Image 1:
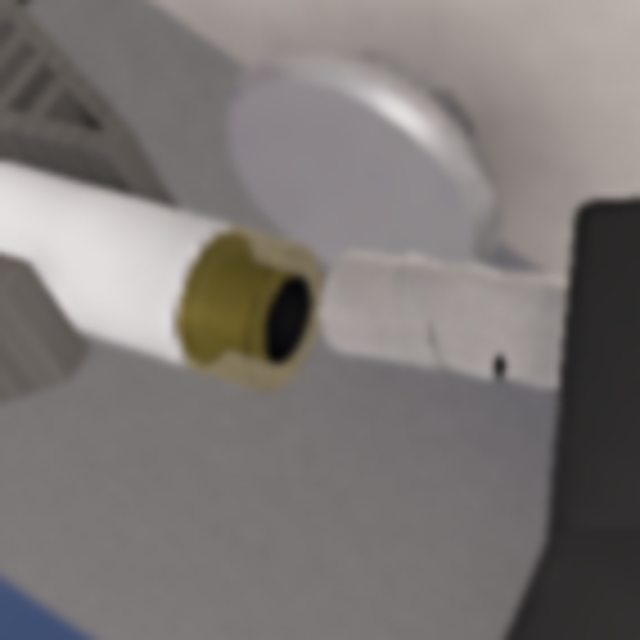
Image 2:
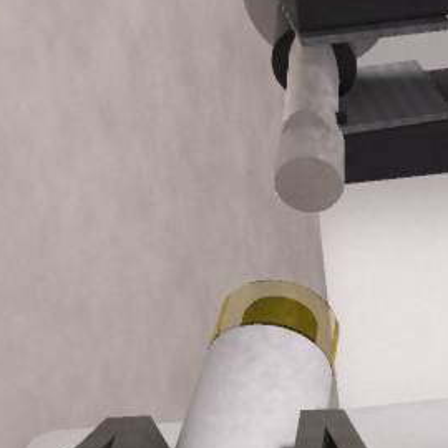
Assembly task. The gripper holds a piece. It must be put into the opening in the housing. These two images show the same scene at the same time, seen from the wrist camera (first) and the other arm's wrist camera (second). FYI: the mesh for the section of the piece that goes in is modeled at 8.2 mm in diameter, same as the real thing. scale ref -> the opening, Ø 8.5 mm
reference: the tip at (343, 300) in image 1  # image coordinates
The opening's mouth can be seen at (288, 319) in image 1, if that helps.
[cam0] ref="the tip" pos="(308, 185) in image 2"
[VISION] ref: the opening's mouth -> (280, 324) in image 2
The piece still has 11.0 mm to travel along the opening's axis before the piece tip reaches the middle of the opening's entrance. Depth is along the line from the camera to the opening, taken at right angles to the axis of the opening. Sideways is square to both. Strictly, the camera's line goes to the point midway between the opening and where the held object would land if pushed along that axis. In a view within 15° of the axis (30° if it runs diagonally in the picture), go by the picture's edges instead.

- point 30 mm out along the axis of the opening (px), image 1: (592, 409)
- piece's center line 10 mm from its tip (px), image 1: (456, 318)
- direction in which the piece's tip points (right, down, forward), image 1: [-0.97, -0.14, 0.21]
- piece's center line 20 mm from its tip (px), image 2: (312, 100)
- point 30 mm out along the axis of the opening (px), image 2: (313, 190)
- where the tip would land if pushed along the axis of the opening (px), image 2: (295, 238)
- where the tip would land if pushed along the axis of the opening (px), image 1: (231, 267)

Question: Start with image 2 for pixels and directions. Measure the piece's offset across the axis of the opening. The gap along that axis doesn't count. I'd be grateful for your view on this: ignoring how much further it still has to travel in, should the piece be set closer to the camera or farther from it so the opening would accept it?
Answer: farther

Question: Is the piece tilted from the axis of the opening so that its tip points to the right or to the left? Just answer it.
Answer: right

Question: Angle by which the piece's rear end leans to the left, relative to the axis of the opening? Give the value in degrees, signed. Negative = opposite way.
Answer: 6

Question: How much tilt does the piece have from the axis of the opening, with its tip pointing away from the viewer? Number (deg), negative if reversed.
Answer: 1

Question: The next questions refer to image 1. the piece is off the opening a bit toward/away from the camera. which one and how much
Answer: toward, 12.2 mm

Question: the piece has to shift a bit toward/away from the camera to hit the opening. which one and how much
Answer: away, 12.2 mm
